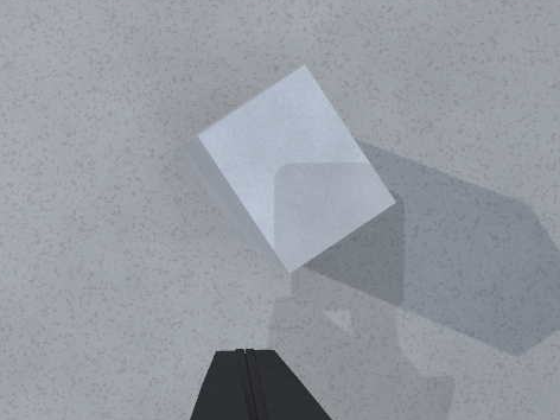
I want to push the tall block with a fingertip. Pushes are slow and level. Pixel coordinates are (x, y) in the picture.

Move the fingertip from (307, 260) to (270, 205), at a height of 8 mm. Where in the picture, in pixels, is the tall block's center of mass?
(265, 169)

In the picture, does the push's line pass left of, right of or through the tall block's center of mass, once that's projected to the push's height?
Through it

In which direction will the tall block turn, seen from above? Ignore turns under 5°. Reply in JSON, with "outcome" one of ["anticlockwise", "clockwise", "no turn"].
{"outcome": "no turn"}
